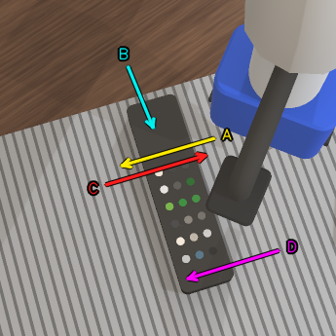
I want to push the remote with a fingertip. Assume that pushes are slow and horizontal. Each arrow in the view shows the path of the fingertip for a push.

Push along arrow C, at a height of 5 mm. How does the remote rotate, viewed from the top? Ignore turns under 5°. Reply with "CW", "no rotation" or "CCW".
CW
